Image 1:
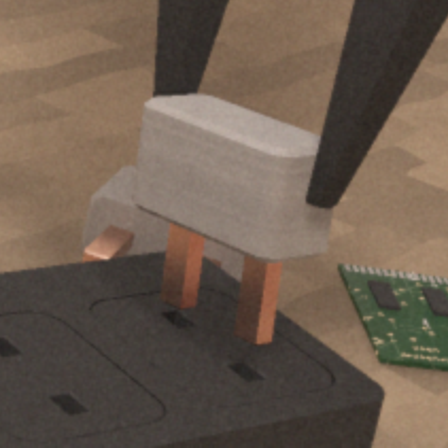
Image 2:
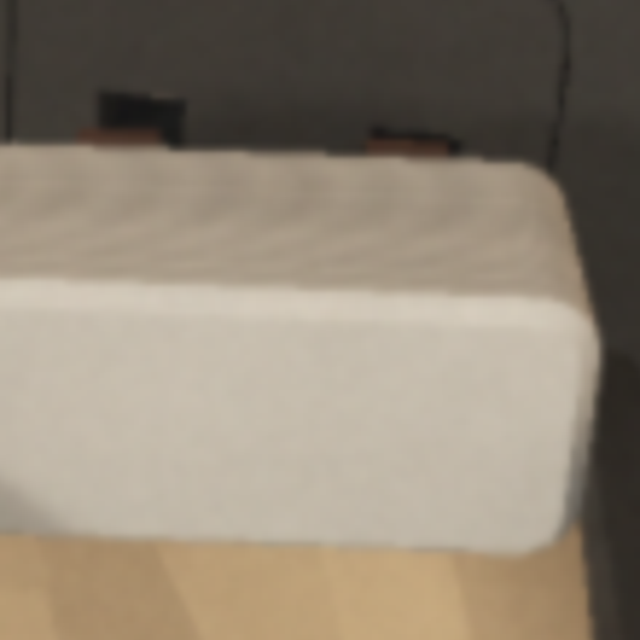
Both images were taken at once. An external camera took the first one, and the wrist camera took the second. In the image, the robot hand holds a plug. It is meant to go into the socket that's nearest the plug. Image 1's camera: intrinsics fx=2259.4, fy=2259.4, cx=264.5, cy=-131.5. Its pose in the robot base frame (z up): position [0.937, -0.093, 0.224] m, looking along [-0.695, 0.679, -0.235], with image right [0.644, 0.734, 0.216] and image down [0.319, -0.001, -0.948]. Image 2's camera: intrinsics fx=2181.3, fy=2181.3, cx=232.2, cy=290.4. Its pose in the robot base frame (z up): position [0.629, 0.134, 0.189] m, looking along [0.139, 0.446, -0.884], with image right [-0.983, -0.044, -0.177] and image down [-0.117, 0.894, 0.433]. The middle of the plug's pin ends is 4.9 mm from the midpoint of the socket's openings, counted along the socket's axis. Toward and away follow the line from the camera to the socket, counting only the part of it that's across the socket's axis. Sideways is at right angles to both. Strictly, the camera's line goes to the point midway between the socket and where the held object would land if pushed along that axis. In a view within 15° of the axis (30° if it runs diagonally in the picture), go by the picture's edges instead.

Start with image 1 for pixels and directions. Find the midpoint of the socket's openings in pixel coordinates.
(211, 343)
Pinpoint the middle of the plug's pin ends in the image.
(214, 322)
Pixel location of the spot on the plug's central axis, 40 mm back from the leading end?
(241, 123)
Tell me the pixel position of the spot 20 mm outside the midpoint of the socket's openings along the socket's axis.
(233, 251)
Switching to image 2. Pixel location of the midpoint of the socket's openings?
(274, 144)
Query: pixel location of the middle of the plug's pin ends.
(262, 156)
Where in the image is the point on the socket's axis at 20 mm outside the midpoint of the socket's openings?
(230, 248)
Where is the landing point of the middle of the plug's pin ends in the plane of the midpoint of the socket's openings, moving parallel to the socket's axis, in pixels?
(272, 133)
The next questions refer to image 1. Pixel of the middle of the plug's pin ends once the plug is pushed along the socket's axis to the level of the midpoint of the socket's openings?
(208, 344)
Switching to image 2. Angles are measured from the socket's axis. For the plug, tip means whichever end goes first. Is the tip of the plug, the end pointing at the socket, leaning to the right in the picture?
No
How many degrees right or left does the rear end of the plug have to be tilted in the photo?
9° left.
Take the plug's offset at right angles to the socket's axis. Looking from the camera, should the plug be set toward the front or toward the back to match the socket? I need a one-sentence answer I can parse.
It should be set toward the back.
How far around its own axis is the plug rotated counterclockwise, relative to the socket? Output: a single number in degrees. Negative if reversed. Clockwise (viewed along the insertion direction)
+2
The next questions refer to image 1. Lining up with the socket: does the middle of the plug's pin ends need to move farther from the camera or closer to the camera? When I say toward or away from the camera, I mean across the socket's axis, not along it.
farther
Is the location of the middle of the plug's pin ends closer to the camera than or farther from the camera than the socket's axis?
closer
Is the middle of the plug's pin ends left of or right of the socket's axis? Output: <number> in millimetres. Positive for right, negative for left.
0
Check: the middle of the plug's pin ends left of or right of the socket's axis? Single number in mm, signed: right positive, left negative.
0
